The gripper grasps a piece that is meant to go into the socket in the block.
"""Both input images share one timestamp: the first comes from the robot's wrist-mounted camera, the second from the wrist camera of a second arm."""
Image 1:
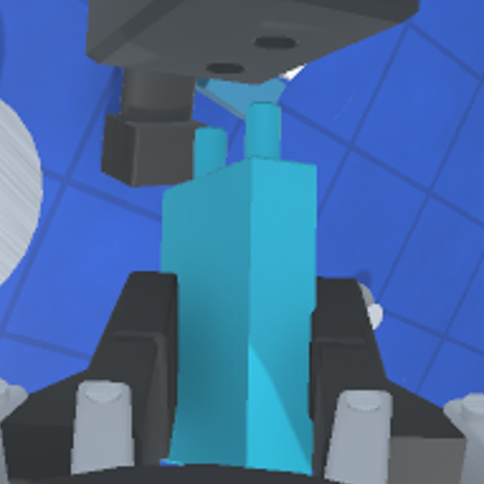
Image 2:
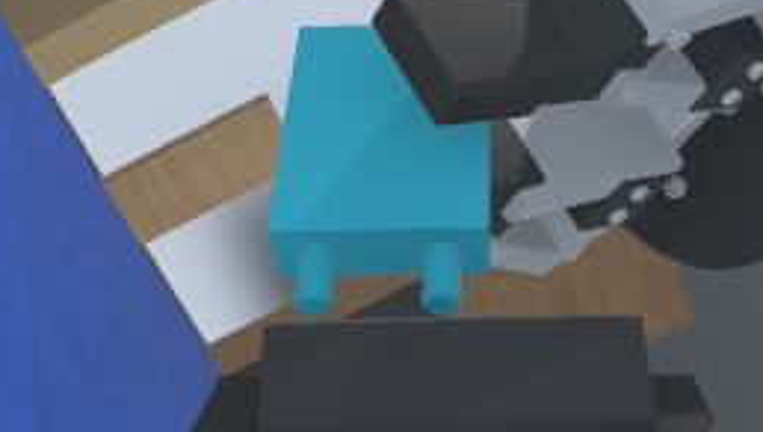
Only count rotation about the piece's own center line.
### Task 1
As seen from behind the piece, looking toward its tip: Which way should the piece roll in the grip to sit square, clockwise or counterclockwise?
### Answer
Counterclockwise
